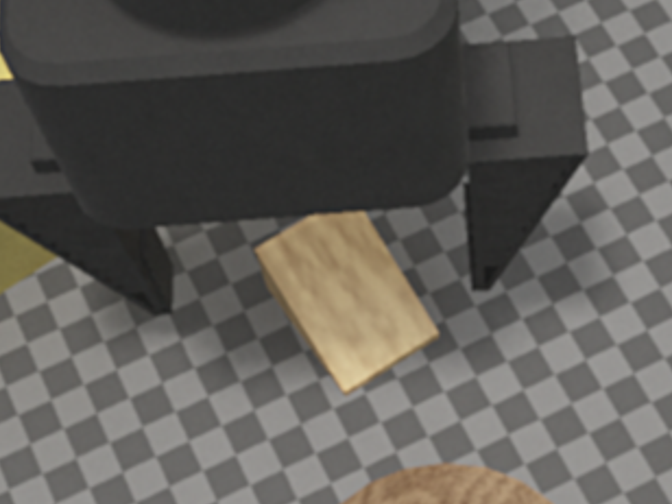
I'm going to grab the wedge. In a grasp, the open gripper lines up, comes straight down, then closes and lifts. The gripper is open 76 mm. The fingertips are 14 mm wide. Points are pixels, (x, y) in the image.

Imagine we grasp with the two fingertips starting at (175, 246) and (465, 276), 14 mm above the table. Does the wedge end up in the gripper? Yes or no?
No
